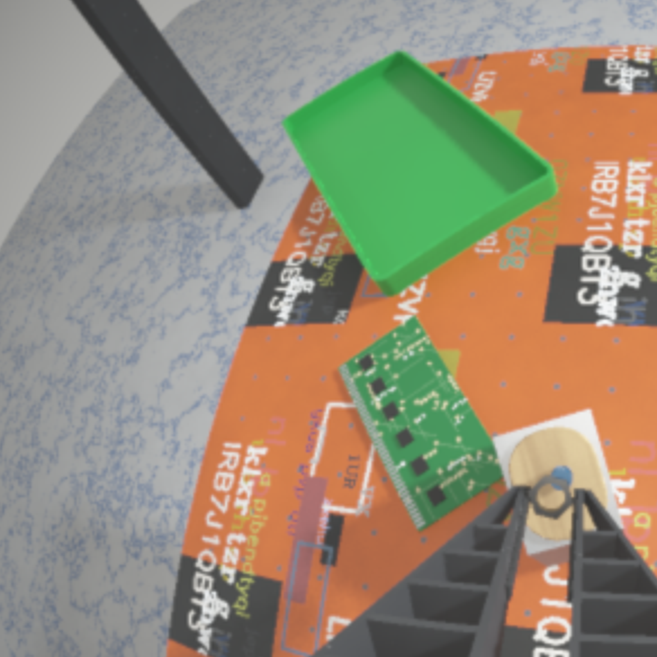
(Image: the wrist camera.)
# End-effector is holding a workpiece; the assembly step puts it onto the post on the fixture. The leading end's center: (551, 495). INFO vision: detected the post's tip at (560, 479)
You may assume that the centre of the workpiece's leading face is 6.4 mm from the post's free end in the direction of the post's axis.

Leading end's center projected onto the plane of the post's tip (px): (552, 491)
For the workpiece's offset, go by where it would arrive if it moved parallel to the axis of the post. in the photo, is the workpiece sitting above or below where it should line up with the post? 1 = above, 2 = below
2
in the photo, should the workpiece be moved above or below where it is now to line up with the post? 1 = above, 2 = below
1
